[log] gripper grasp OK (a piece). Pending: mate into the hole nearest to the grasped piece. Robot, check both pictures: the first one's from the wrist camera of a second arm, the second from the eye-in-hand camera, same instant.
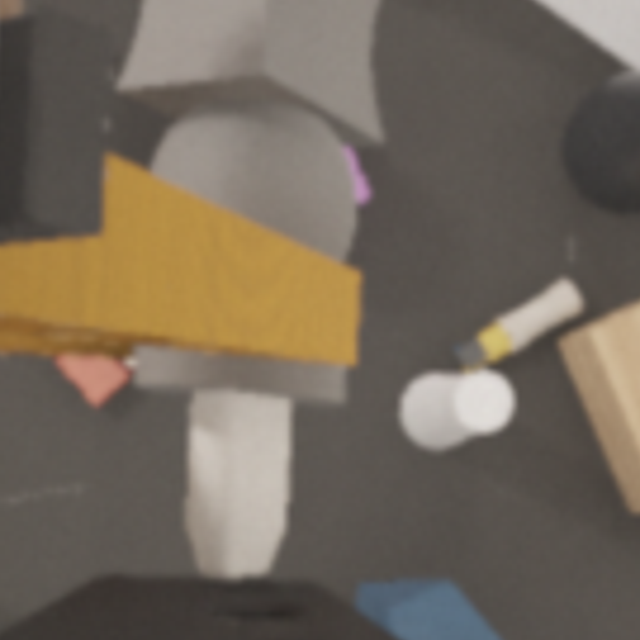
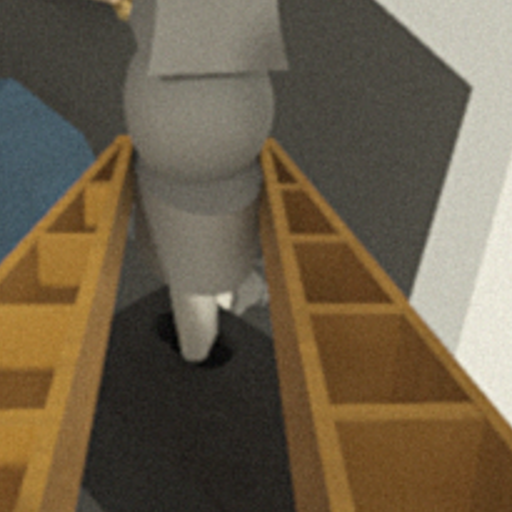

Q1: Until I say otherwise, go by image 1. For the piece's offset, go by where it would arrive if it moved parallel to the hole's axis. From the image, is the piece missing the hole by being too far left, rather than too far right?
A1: Yes
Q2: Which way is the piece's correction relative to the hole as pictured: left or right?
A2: Right
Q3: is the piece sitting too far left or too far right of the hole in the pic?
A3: too far left
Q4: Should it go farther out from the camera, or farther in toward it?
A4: Farther out from the camera, 2.5 mm.
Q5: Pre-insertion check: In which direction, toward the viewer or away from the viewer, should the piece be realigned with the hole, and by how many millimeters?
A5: Away from the viewer, 2.5 mm
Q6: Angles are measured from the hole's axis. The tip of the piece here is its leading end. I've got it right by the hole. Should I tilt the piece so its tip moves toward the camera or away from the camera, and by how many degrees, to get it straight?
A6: Tip toward the camera, 3°
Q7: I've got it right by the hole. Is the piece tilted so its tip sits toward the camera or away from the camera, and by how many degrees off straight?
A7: Tip away from the camera, 3°
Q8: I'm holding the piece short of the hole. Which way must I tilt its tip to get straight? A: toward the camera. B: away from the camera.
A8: A
